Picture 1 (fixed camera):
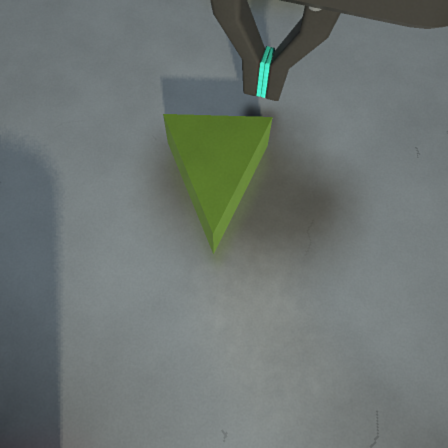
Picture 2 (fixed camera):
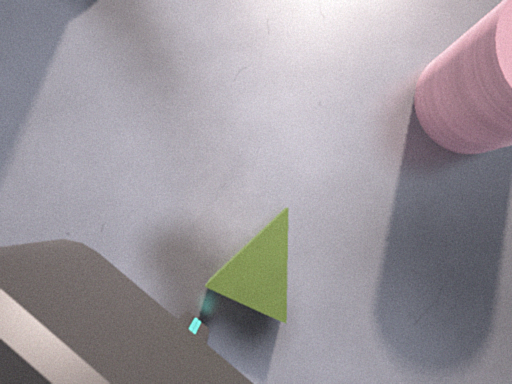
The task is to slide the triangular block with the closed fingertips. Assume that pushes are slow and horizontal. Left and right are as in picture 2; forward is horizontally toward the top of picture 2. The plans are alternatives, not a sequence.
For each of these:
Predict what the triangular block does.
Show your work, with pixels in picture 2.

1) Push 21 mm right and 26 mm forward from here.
Center of mass: (259, 268)
Path: (192, 327) to (229, 281)
Looking along the push, its line passes 9 mm left of the center of mass.
Pushing on the left turns it clockwise.
Answer: It slides, and turns clockwise by about 15° (seen from above).

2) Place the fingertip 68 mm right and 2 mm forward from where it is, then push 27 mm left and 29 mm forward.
Center of mass: (259, 268)
Path: (310, 323) to (263, 273)
The line of the push goes through the center of mass.
The fingertip meets that side 46° from head-on, so it slides along it, and the force ends up left of the center of mass.
That turns it clockwise.
Answer: It slides, and turns clockwise by about 35° (seen from above).

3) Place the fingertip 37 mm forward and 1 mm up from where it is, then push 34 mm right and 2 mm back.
Center of mass: (259, 268)
Path: (192, 263) to (251, 267)
The line of the push goes through the center of mass.
The fingertip meets that side 43° from head-on, so it slides along it, and the force ends up right of the center of mass.
That turns it counterclockwise.
Answer: It slides, and turns counterclockwise by about 20° (seen from above).

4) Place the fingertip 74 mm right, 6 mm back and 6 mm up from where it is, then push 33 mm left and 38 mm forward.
Center of mass: (259, 268)
Path: (322, 343) to (262, 274)
The line of the push goes through the center of mass.
The fingertip meets that side 47° from head-on, so it slides along it, and the force ends up left of the center of mass.
That turns it clockwise.
Answer: It slides, and turns clockwise by about 40° (seen from above).

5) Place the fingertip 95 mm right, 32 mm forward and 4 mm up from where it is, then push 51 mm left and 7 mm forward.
Center of mass: (259, 268)
Path: (357, 272) to (268, 260)
Looking along the push, its line passes 6 mm right of the center of mass.
Pushing on the right turns it counterclockwise.
Answer: It slides, and turns counterclockwise by about 30° (seen from above).

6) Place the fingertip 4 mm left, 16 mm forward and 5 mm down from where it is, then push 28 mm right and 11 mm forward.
Center of mass: (259, 268)
Path: (188, 296) to (234, 277)
The line of the push goes through the center of mass.
The fingertip meets that side 44° from head-on, so it slides along it, and the force ends up left of the center of mass.
That turns it clockwise.
Answer: It slides, and turns clockwise by about 15° (seen from above).
